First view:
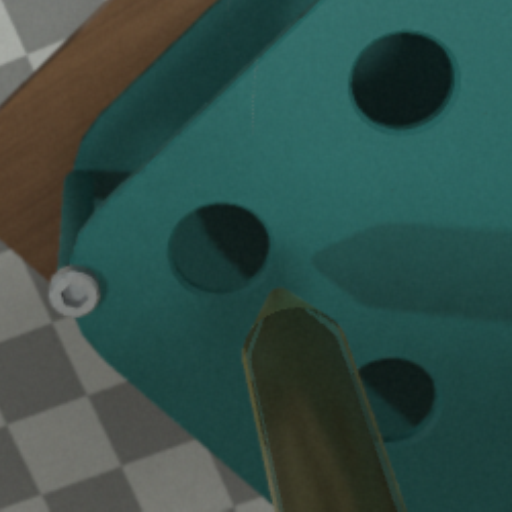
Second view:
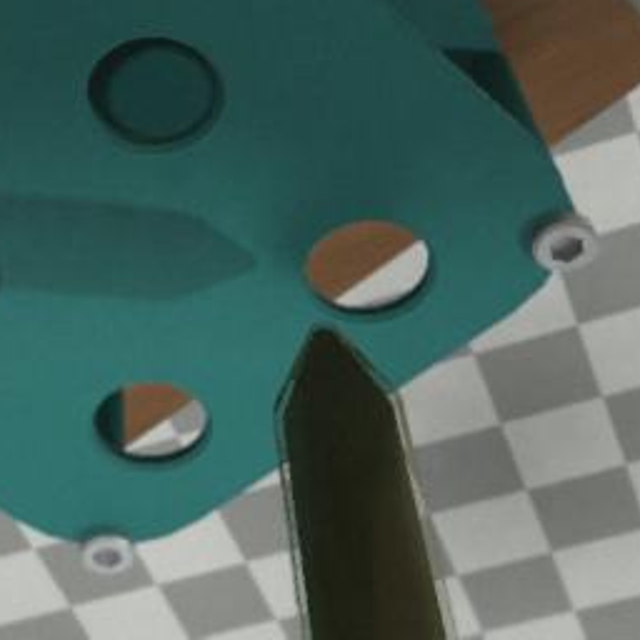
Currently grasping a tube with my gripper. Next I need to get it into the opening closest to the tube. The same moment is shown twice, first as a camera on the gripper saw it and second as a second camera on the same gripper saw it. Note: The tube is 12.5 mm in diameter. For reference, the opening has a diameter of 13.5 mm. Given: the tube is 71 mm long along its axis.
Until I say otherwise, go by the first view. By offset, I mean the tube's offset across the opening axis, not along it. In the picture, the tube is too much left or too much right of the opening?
Too much right

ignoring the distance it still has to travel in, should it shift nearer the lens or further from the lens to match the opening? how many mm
nearer the lens, 2.5 mm

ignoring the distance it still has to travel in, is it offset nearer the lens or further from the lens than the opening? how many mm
further from the lens, 2.5 mm

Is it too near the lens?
No

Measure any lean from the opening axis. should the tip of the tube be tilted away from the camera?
yes

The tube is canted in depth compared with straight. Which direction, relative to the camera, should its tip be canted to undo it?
Away from the camera
